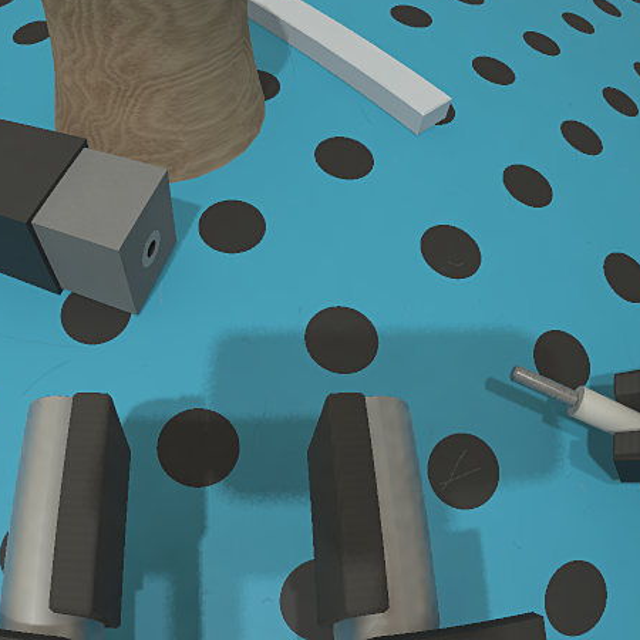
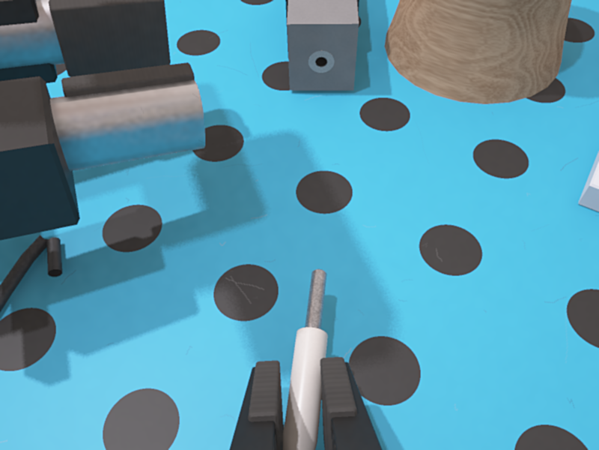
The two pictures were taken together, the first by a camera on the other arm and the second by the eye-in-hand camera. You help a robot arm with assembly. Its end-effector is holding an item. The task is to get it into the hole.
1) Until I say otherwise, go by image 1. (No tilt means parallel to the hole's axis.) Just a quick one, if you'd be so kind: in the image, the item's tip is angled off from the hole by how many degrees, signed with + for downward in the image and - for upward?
-5°

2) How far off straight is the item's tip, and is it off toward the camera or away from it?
3°, away from the camera

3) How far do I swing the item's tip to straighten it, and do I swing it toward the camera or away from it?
3°, toward the camera

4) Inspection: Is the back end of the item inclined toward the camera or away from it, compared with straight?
The back end is inclined 3° toward the camera.
